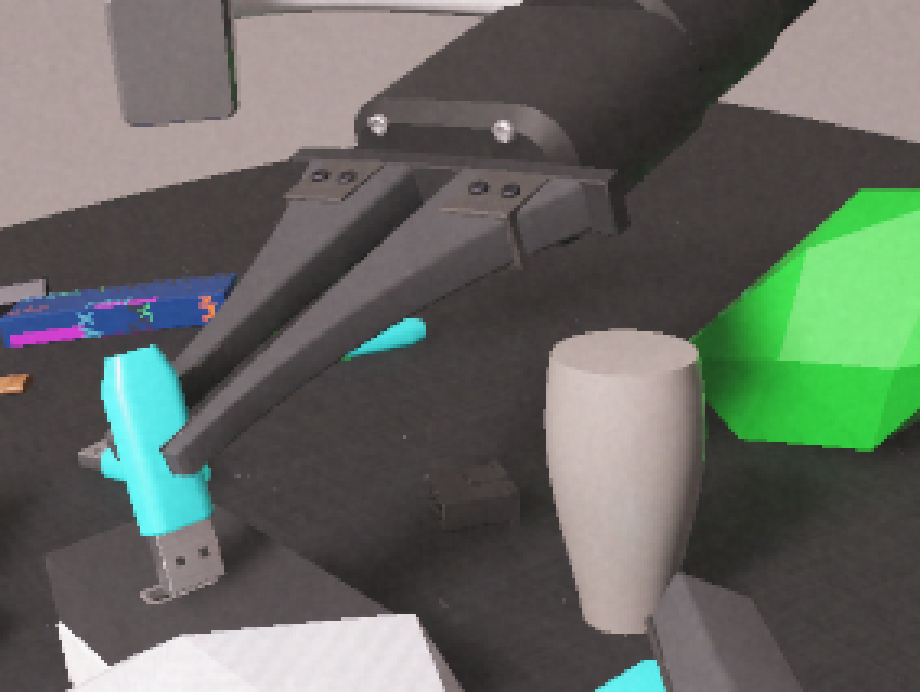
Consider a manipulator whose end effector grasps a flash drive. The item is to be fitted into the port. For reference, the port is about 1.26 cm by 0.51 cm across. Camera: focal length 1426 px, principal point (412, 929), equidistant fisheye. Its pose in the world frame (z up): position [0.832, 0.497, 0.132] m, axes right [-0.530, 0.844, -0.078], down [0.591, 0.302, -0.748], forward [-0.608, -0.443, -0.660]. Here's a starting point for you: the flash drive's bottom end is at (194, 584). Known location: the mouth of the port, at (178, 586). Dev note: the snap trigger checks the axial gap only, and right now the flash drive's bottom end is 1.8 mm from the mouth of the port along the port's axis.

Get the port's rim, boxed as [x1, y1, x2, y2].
[143, 571, 212, 602]
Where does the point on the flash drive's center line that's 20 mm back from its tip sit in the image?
(167, 485)
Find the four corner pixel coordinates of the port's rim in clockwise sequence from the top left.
(143, 593), (200, 571), (212, 580), (155, 602)
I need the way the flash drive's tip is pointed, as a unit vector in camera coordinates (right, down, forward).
[0.22, 0.86, 0.46]
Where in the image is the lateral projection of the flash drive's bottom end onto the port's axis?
(176, 578)
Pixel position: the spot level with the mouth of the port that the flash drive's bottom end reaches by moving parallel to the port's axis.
(196, 592)
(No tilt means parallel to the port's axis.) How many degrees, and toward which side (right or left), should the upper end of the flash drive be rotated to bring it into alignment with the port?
5° to the right
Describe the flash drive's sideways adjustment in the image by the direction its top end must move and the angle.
Right, 5°
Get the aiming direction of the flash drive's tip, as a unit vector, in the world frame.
[0.12, 0.24, -0.96]
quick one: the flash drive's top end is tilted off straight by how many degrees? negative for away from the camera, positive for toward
-15°
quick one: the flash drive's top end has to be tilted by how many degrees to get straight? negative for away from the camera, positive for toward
+15°
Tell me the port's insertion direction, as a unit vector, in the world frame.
[0.00, 0.00, -1.00]
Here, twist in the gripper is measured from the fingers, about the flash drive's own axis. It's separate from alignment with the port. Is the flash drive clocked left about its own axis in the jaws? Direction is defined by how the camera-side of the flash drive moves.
yes
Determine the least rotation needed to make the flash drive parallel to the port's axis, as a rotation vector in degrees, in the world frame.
[-14, 7, 0]
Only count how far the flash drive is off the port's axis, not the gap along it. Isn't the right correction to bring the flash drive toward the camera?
No
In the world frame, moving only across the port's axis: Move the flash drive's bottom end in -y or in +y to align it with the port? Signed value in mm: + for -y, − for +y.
+5.0
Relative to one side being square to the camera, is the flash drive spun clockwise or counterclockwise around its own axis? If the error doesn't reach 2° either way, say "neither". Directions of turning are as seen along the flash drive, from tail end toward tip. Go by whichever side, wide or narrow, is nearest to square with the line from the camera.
counterclockwise
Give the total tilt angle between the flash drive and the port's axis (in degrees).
16
